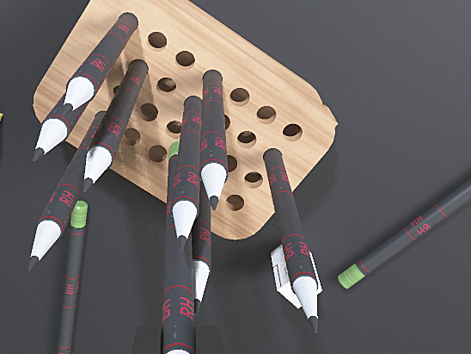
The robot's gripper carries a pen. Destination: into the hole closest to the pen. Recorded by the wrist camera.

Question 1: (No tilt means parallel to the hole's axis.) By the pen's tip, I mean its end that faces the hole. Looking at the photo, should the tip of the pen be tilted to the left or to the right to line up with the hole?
To the right.

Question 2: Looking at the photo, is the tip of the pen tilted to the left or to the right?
To the left.

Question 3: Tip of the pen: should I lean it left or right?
Right.

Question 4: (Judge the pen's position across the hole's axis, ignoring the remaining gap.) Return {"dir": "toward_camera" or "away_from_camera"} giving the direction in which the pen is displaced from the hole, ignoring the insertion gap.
{"dir": "away_from_camera"}

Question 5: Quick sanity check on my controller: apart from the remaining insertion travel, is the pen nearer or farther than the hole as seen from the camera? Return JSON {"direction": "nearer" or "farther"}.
{"direction": "farther"}

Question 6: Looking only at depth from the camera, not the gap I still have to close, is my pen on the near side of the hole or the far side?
It's on the far side.

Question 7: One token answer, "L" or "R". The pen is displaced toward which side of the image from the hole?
R

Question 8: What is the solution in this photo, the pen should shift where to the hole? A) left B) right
A

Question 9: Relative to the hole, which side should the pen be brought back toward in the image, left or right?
Left
